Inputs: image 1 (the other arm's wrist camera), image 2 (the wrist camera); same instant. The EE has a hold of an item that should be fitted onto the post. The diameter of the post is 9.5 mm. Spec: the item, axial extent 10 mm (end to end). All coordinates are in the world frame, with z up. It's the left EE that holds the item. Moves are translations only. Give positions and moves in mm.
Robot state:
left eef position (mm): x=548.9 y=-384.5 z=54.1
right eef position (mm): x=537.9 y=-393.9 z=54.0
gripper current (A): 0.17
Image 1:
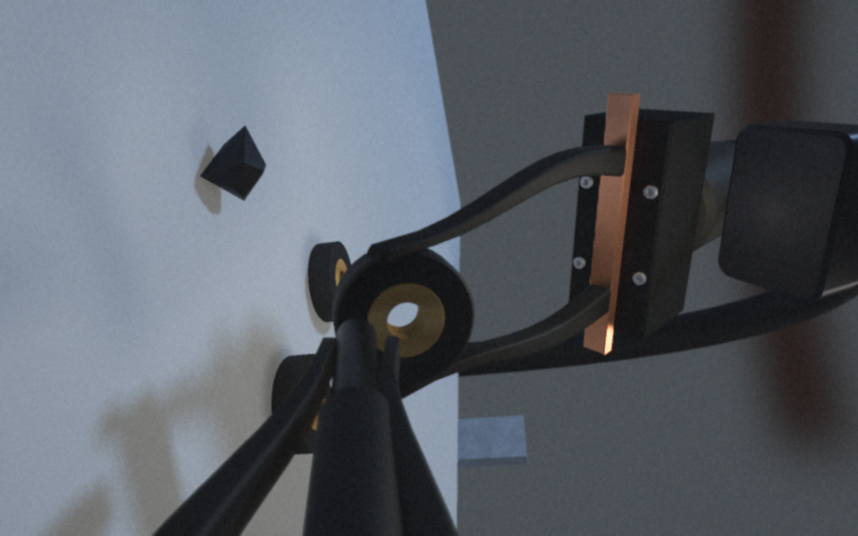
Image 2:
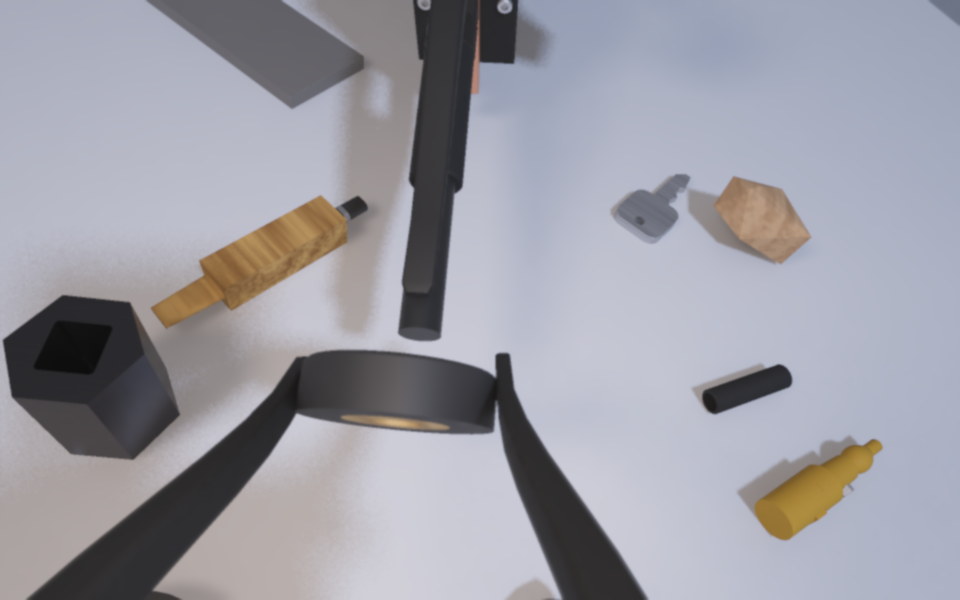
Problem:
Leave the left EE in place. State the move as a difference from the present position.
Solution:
x=0.0 y=0.0 z=0.0
